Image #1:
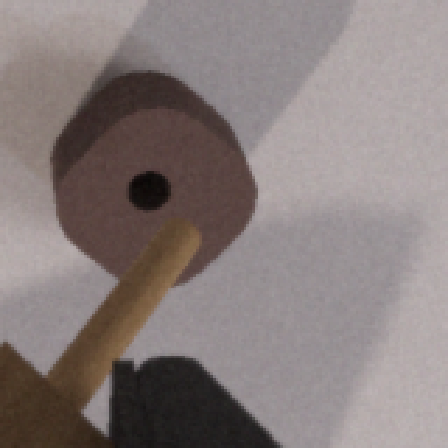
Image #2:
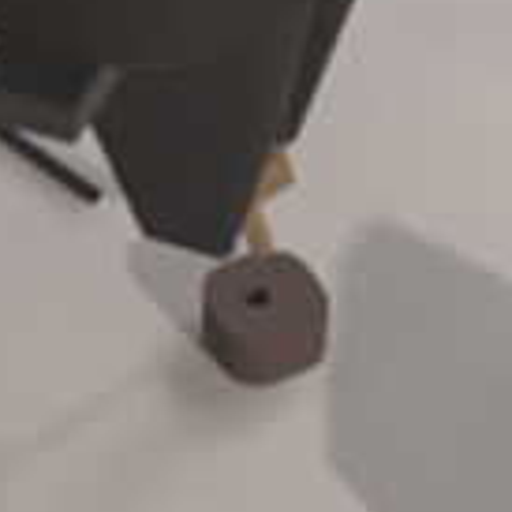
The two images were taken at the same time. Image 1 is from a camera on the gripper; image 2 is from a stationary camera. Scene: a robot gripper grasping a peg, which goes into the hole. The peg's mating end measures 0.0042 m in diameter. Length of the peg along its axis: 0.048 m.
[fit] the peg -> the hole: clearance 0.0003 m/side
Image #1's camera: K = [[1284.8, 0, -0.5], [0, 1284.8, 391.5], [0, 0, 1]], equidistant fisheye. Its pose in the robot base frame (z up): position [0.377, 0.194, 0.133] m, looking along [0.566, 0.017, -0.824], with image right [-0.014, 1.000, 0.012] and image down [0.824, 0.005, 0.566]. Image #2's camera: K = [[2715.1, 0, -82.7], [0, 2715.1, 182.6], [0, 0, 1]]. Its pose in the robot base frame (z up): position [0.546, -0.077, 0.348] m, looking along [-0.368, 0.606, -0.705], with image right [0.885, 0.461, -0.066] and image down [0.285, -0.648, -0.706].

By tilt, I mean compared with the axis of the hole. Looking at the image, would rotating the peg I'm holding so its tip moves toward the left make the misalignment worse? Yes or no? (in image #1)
No

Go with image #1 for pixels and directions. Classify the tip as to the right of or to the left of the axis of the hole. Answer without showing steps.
right

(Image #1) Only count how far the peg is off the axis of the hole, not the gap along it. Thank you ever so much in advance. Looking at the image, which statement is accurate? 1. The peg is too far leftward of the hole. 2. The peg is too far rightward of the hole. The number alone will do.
2
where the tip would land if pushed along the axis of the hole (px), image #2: [259, 287]
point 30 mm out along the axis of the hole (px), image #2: [259, 169]
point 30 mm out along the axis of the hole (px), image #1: [188, 344]
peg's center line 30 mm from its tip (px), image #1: [58, 400]
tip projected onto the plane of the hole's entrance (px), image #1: [168, 190]
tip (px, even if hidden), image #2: [261, 246]
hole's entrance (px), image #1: [149, 191]
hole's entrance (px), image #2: [255, 296]
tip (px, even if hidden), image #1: [181, 234]
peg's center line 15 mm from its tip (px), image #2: [250, 217]

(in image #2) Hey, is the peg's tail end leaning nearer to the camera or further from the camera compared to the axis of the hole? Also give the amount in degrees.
nearer, 26 degrees
